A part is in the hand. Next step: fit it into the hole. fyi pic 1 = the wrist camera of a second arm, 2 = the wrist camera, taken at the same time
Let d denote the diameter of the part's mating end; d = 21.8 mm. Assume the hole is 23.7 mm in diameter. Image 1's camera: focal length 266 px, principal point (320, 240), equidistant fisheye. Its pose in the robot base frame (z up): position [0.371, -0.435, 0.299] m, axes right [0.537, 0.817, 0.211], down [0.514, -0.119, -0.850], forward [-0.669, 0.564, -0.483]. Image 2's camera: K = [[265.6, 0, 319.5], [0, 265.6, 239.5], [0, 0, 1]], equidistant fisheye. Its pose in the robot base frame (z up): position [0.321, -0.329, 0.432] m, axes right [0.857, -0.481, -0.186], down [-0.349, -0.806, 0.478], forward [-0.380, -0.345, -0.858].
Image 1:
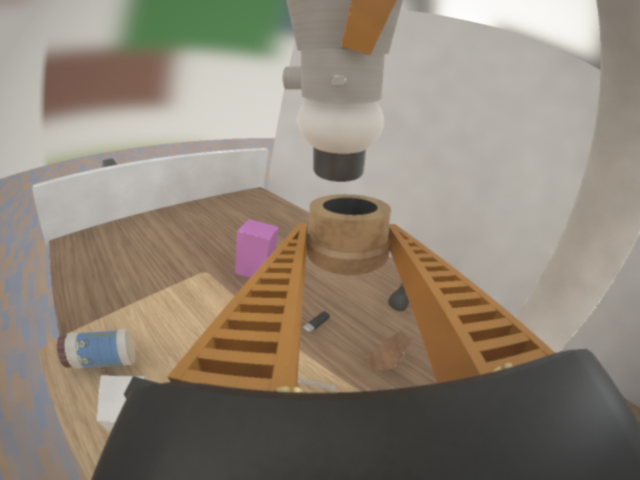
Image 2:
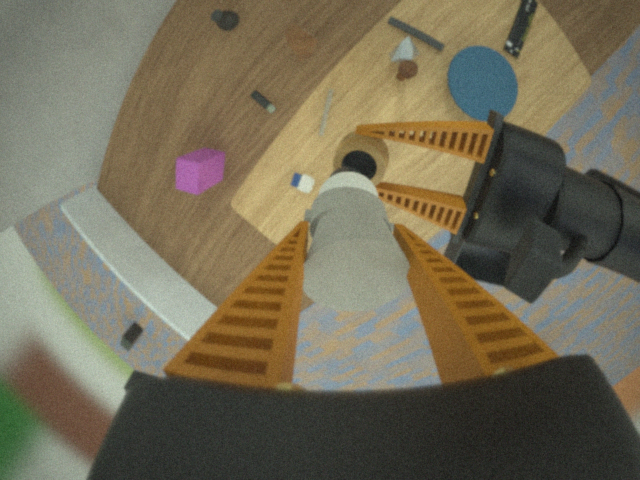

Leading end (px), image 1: (338, 171)
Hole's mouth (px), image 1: (350, 205)
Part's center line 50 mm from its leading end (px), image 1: (343, 51)
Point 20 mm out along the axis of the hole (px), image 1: (352, 158)
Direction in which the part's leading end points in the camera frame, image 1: [-0.01, 0.77, 0.64]
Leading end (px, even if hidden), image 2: (345, 181)
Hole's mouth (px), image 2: (358, 166)
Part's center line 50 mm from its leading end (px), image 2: (351, 232)
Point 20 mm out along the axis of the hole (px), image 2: (354, 180)
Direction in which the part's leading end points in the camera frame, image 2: [0.03, -0.66, 0.75]
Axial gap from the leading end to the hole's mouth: 13.6 mm
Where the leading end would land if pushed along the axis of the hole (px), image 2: (349, 172)
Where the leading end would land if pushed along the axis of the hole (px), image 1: (337, 201)
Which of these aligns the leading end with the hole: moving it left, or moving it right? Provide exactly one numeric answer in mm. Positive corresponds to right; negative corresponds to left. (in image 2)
4.6
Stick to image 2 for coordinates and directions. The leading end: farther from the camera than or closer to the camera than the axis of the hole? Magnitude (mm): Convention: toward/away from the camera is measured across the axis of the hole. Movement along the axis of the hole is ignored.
Farther, 6.1 mm
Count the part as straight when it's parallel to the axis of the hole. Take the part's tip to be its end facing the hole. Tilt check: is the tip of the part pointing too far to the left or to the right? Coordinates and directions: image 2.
left
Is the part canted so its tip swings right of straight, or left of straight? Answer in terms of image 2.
Left
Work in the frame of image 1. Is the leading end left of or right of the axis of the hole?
Left
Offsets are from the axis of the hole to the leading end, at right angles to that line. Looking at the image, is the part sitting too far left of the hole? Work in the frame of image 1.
Yes
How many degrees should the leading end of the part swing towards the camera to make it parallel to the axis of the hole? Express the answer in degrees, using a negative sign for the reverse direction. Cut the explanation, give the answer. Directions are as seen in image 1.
13
